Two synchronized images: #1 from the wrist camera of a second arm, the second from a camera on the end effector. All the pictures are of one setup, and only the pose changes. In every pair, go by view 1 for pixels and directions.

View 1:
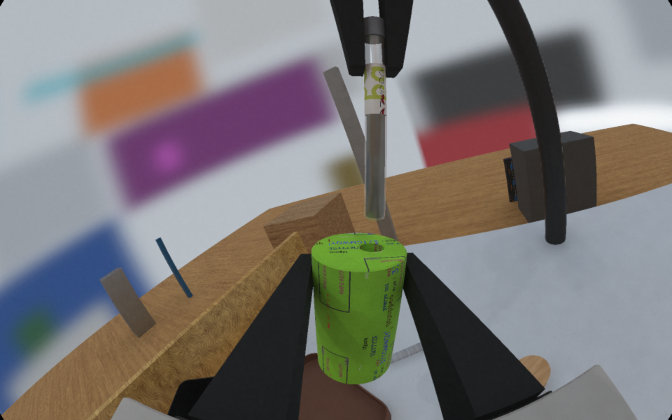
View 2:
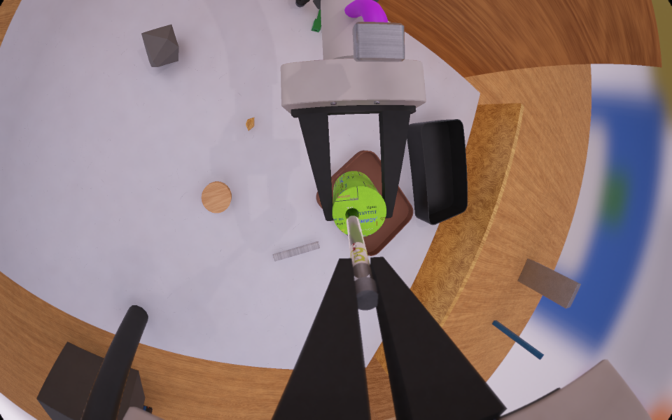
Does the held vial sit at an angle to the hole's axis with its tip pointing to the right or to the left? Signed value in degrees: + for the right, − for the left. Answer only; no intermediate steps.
0

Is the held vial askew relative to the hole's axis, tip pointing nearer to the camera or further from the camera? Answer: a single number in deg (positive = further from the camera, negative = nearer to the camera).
0

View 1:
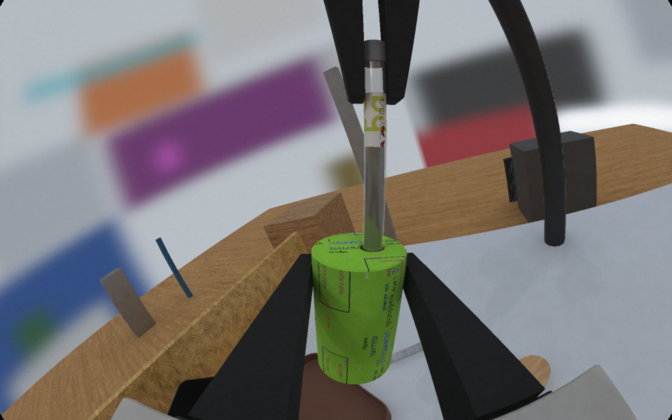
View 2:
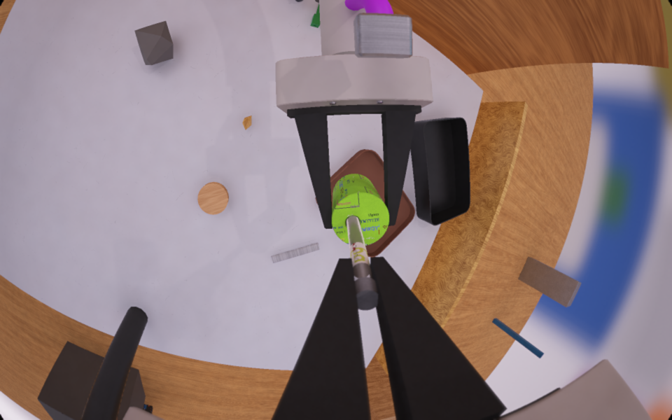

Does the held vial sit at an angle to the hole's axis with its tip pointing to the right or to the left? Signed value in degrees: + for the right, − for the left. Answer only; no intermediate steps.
0

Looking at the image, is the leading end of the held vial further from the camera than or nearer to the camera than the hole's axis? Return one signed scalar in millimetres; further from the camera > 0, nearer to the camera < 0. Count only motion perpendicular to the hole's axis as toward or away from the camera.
-1.6

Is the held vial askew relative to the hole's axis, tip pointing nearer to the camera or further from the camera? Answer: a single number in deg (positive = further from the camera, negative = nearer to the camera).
1

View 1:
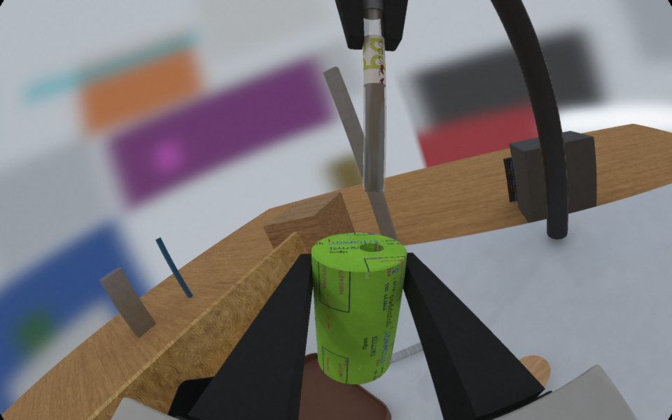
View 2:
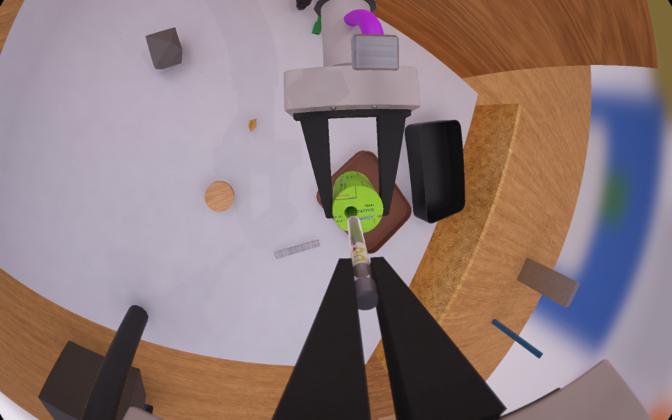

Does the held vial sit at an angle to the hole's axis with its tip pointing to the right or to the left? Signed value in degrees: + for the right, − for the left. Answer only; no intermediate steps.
0

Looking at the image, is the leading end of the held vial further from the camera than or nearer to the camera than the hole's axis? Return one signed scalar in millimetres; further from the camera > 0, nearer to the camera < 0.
-2.7

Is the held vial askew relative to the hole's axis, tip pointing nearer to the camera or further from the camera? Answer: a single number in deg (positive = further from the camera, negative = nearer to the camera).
0
